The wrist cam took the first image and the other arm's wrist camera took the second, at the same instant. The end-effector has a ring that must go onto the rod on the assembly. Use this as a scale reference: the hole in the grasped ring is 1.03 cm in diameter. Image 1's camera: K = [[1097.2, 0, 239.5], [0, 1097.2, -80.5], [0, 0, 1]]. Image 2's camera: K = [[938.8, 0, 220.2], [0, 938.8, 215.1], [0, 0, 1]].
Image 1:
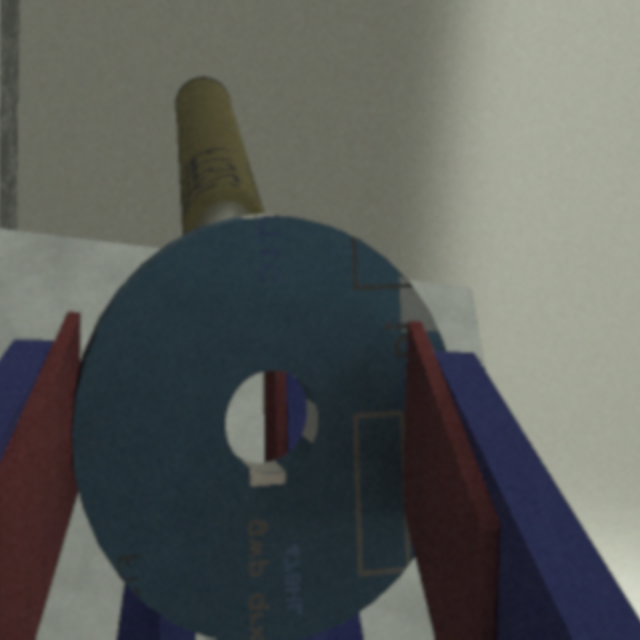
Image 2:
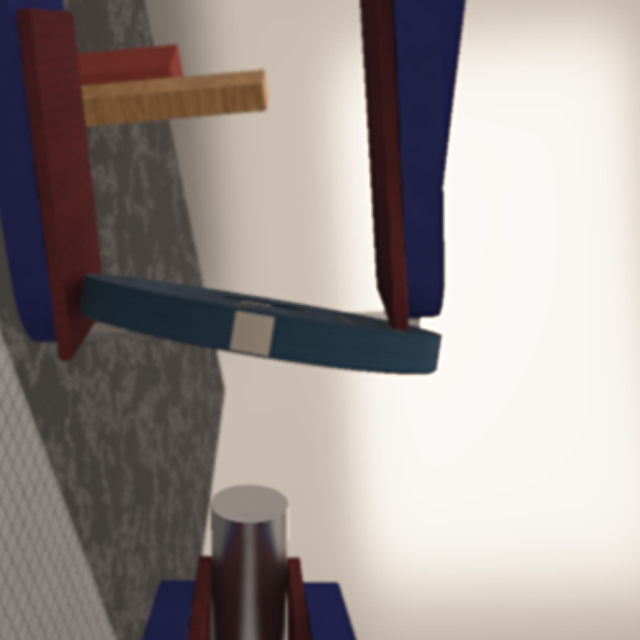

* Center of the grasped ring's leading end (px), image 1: [262, 412]
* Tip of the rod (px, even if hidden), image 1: [241, 324]
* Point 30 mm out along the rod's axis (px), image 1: [262, 438]
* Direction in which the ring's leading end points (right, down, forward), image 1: [-0.22, 0.21, 0.95]
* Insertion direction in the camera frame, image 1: [-0.07, -0.03, 1.00]
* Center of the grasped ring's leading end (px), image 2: [256, 339]
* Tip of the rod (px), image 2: [249, 502]
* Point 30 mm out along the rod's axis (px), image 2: [249, 270]
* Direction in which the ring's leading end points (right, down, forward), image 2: [-0.16, 0.99, -0.04]
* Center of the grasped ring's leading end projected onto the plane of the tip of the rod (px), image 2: [255, 507]
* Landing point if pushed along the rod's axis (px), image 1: [247, 333]

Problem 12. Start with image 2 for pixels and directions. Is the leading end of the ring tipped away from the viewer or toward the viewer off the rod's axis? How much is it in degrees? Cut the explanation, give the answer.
14° toward

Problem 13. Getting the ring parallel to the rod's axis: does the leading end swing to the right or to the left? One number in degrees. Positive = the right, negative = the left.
9

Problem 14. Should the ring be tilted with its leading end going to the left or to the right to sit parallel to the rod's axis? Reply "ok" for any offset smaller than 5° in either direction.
Right

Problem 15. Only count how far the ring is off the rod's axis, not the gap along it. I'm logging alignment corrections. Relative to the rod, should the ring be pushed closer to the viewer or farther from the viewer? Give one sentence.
It should be pushed farther from the viewer.
